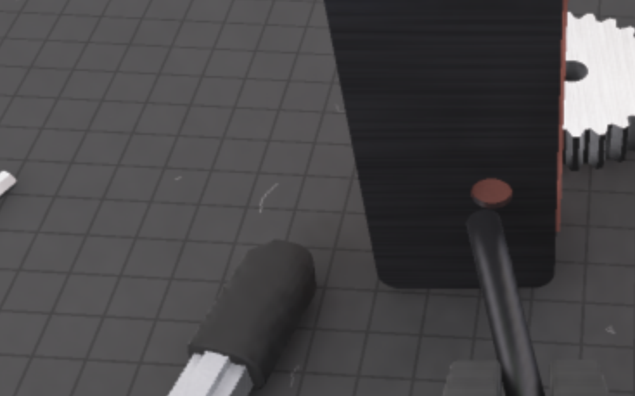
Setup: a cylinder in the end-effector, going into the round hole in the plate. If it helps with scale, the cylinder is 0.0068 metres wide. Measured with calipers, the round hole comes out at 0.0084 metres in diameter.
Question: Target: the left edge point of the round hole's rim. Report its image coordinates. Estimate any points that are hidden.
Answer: (471, 193)

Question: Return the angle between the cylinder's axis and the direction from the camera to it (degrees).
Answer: 46°

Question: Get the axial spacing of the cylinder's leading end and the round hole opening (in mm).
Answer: 7.6 mm

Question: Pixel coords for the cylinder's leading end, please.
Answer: (483, 221)

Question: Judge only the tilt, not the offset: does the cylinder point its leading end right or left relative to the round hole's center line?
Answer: Left

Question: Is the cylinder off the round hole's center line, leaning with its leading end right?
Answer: No

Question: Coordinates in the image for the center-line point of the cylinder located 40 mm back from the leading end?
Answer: (522, 384)

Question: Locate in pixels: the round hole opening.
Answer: (491, 193)

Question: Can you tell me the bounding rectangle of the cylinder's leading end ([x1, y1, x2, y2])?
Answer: [466, 209, 500, 233]

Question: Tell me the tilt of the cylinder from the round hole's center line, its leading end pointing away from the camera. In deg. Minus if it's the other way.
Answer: 1

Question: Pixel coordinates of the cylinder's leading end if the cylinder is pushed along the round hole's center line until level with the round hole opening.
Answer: (484, 194)

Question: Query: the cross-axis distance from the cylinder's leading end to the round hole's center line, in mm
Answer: 1.6 mm
